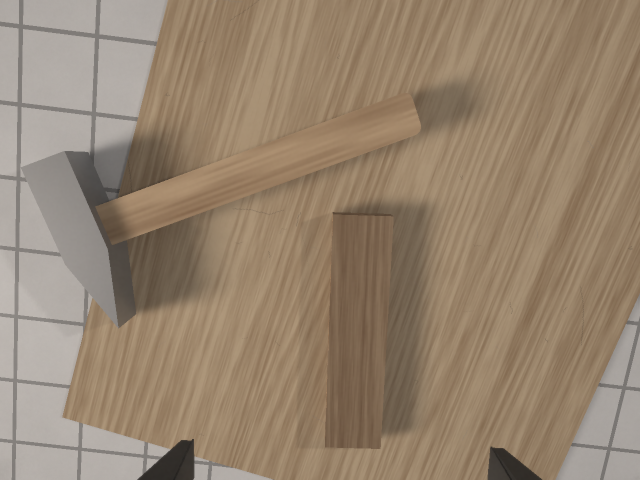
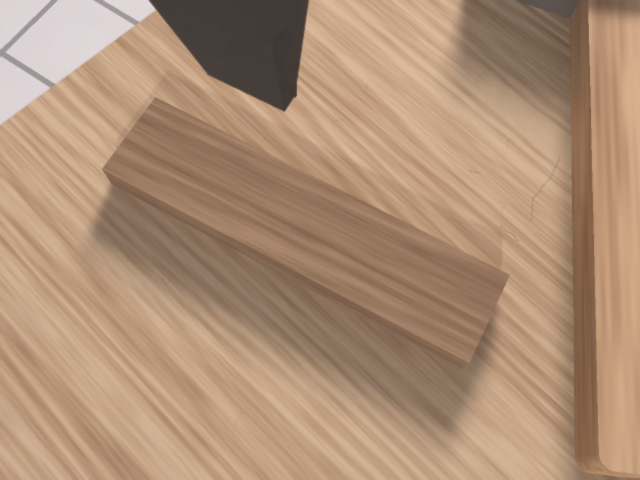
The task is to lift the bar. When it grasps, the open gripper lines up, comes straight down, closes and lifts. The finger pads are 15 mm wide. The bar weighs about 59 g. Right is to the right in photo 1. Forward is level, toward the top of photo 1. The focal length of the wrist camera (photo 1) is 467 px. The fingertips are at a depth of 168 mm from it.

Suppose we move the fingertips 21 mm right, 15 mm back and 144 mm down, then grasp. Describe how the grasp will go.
The fingers miss it, and close on air.

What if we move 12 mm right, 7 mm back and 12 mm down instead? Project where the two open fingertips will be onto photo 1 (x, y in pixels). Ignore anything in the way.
[234, 455] and [507, 461]
